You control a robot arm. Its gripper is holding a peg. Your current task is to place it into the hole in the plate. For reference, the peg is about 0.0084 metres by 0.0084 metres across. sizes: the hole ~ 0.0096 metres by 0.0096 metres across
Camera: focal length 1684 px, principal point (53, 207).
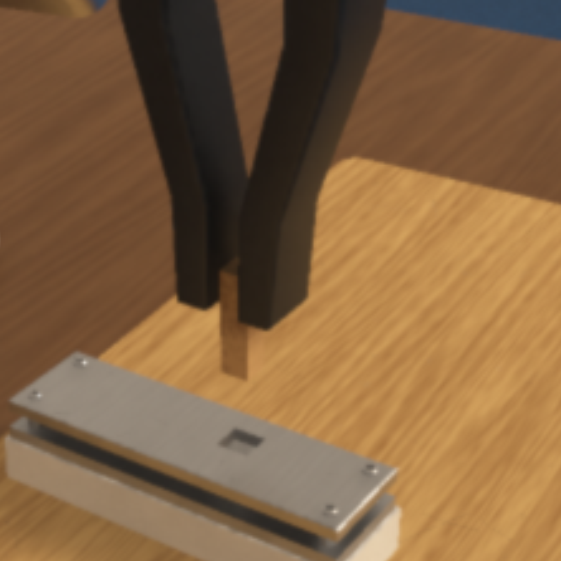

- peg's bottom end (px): (242, 369)
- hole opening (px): (241, 441)
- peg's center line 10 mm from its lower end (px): (242, 337)
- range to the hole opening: 46.7 cm
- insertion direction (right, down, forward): [0.03, 0.90, 0.44]
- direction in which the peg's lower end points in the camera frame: [0.06, 0.88, 0.48]
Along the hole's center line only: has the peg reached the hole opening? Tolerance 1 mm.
no
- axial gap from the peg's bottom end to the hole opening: 22.6 mm
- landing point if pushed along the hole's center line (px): (241, 439)
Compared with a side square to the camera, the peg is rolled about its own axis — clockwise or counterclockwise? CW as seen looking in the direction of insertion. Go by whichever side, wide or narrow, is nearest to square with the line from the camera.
clockwise
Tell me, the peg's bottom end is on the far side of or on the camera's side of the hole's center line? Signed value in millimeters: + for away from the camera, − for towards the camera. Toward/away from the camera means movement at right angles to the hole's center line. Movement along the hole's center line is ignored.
0.9
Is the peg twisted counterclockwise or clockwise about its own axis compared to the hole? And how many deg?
Can't tell exactly from this view: probably between 18° clockwise and 16° counterclockwise. I'd look again from closer, or from another side.
